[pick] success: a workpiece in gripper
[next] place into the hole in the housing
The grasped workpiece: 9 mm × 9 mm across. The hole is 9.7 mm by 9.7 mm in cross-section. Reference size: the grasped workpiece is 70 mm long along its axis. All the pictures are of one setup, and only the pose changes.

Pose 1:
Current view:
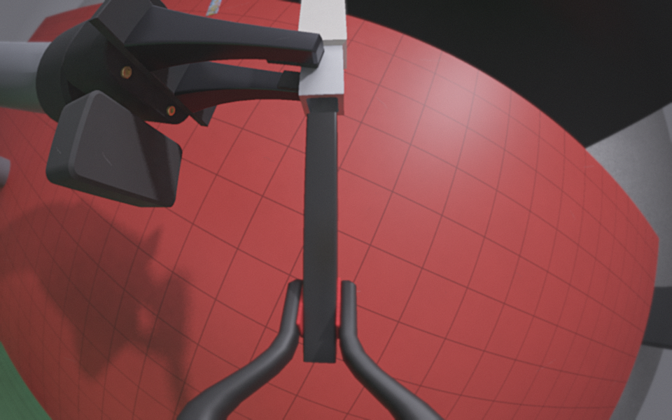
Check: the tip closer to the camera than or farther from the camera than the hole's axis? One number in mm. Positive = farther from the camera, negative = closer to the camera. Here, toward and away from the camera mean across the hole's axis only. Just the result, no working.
0.0
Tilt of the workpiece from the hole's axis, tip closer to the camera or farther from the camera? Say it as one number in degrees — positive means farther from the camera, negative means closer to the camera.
0.0
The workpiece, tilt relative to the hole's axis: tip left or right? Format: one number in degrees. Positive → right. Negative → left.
0.0
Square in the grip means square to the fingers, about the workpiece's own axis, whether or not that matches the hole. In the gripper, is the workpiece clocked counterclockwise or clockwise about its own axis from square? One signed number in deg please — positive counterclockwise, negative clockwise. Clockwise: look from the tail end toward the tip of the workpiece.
0.0
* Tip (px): (322, 119)
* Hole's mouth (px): (323, 105)

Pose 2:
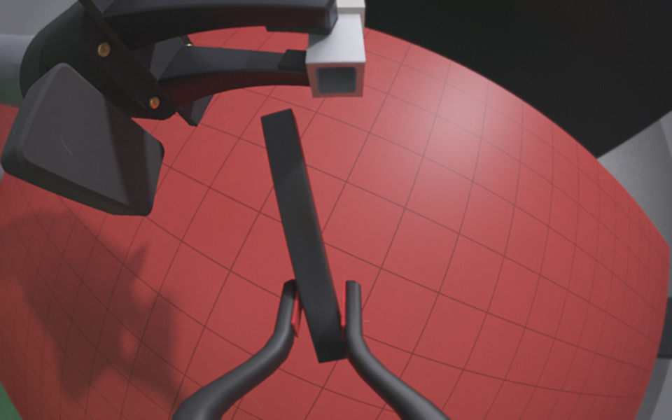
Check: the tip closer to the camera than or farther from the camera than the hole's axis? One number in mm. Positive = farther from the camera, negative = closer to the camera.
+14.9
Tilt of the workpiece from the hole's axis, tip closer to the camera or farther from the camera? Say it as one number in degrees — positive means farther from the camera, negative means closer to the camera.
-11.3
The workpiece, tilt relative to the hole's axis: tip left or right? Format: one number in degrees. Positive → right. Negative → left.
-15.1
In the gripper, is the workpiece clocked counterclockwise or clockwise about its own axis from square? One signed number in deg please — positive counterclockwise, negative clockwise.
-1.6
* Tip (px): (278, 117)
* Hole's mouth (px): (336, 80)
